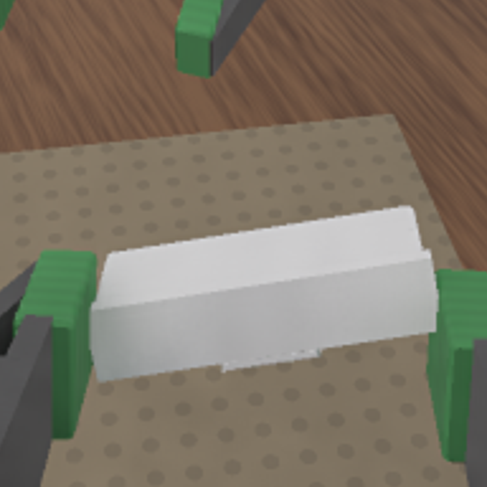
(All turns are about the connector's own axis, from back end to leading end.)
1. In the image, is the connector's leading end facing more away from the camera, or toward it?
Away
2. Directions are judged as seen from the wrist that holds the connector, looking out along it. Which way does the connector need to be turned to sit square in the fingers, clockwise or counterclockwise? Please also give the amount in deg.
Clockwise, 13°
